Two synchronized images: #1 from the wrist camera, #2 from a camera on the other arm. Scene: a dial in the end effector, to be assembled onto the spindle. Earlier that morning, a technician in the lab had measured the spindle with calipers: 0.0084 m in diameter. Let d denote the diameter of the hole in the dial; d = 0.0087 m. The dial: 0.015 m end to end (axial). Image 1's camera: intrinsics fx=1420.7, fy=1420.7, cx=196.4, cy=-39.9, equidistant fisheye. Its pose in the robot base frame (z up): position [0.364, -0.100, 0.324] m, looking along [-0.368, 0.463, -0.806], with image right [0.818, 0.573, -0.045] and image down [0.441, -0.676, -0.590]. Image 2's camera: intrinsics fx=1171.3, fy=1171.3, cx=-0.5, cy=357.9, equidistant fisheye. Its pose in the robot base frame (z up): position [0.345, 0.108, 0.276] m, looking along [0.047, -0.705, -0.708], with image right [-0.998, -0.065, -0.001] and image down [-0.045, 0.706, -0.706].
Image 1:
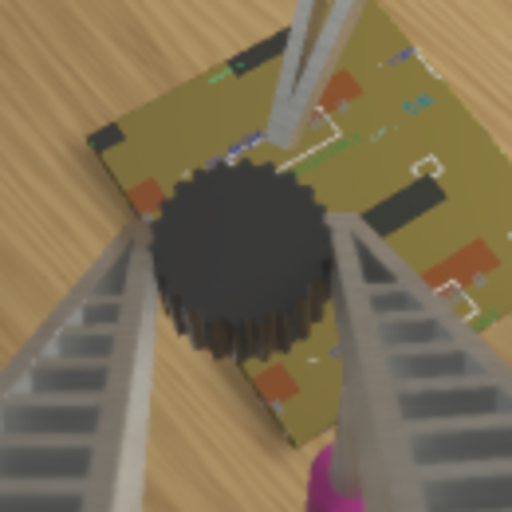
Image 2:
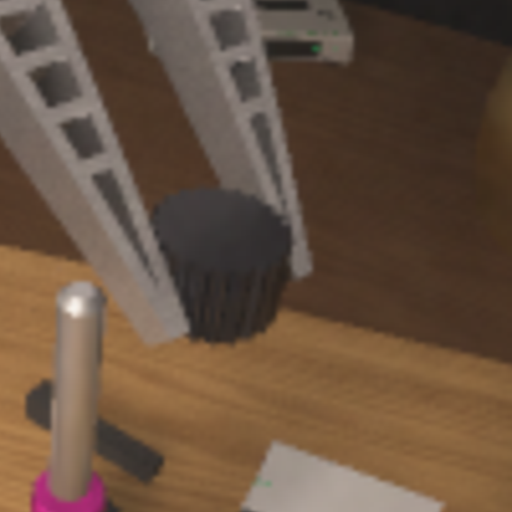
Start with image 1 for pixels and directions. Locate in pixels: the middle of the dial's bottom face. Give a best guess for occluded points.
(245,283)

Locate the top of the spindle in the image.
(375,372)

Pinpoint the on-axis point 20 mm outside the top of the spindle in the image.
(386,316)

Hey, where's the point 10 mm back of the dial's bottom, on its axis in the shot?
(242,254)

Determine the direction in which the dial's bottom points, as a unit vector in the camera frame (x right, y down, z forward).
[0.08, 0.58, 0.81]

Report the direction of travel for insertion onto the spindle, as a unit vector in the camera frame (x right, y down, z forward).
[0.04, 0.59, 0.81]

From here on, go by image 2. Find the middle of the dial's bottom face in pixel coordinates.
(209,298)

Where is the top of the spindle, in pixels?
(82,290)

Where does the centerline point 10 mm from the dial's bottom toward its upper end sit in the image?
(218,251)

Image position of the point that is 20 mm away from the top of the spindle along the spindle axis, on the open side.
(88,195)

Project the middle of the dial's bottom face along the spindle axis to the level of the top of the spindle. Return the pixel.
(209,300)

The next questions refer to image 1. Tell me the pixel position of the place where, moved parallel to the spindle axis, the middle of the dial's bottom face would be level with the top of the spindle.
(245,285)
